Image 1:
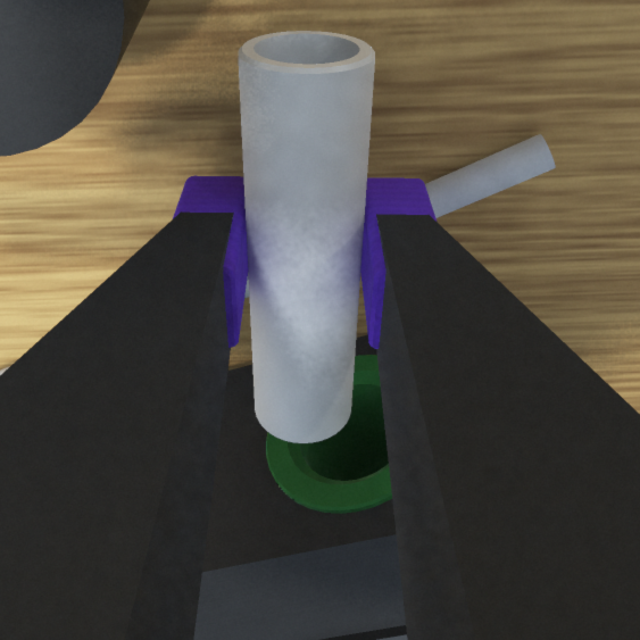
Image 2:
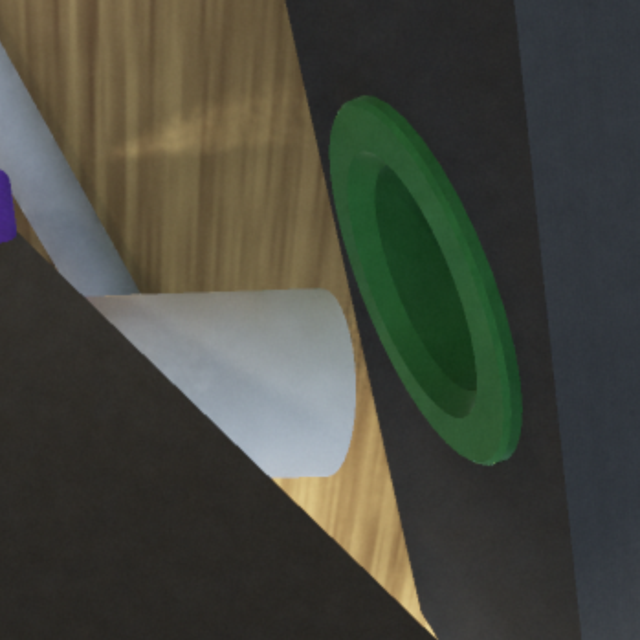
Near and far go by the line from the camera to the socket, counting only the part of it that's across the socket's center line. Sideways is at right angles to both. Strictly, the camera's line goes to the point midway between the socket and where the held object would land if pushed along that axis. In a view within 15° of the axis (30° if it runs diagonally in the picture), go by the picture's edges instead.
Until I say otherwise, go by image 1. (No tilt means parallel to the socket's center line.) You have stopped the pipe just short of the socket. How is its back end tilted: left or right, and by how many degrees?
Right, 19.9°

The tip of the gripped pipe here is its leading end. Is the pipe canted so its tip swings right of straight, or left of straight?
Left

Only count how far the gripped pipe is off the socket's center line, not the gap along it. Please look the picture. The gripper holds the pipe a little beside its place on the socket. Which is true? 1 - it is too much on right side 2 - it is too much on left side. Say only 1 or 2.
2
